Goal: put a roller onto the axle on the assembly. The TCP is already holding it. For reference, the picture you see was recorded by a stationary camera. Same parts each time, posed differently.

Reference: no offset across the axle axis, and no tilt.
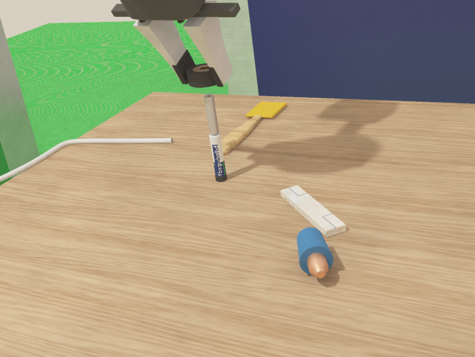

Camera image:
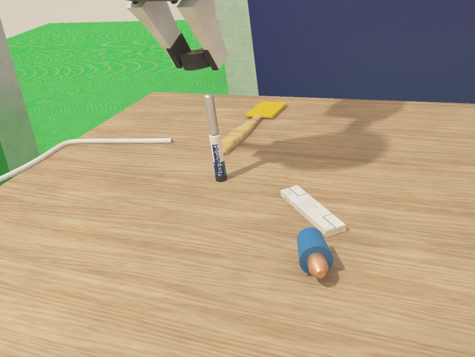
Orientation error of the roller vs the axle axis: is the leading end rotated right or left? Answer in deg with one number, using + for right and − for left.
4
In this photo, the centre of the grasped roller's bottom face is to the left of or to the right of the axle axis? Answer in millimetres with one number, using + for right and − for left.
-1.6
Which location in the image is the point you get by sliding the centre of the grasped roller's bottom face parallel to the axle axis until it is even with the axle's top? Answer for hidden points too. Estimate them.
(206, 95)
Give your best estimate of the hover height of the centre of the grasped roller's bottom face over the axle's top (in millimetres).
23.8 mm

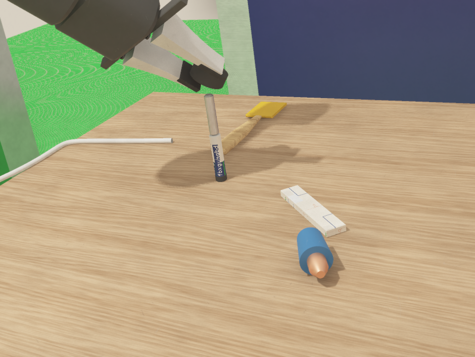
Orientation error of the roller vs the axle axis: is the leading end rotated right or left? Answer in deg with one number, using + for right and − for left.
-31
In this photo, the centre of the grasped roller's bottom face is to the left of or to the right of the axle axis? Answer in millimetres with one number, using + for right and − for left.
0.0
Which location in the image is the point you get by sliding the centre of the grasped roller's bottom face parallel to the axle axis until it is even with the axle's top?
(207, 91)
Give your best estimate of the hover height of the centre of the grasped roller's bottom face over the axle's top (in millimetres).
9.4 mm

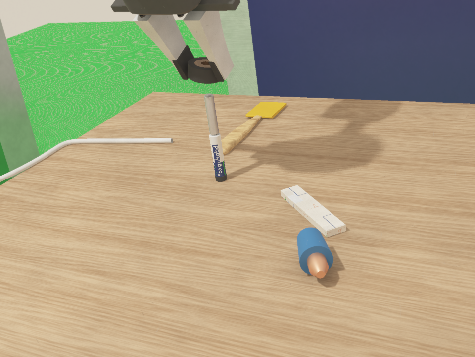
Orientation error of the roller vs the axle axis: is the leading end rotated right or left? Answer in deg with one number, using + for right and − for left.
-11
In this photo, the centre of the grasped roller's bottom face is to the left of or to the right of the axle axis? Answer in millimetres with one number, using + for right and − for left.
0.0
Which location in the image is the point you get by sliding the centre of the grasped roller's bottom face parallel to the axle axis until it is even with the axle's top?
(208, 94)
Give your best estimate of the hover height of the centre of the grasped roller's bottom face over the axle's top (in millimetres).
14.1 mm

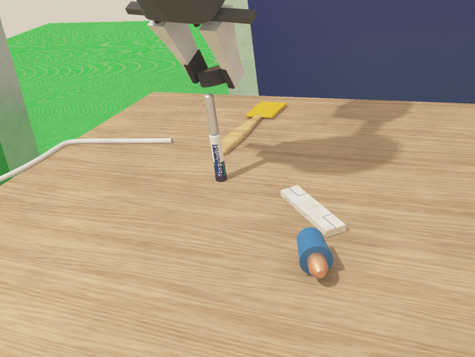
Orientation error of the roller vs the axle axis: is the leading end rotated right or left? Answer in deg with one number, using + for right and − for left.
7
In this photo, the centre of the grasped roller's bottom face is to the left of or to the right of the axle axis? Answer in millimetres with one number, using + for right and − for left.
9.2
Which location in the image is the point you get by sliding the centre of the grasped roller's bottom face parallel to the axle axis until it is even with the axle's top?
(219, 91)
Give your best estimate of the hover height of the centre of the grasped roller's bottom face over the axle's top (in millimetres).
7.9 mm

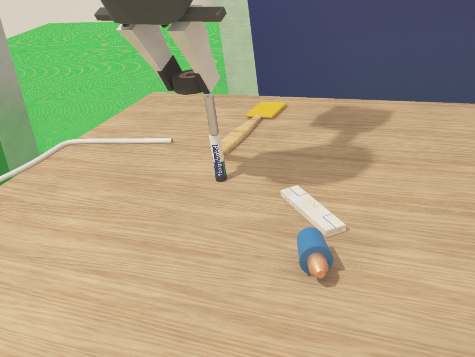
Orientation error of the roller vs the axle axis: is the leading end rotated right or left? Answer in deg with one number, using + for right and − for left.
-1
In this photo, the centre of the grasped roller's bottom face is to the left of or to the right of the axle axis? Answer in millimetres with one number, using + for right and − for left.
-11.1
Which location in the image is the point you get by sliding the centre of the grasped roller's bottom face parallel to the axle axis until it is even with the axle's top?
(195, 103)
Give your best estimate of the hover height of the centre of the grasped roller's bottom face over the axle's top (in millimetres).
11.4 mm

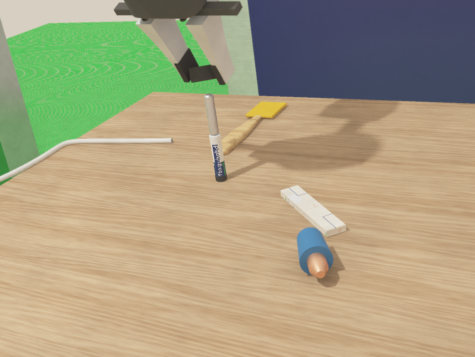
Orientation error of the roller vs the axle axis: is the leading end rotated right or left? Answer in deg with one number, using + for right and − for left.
1
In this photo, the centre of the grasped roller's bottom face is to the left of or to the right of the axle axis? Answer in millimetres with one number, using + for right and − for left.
2.2
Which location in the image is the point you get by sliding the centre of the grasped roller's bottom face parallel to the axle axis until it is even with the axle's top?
(211, 93)
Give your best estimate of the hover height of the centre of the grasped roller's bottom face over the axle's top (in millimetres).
10.8 mm
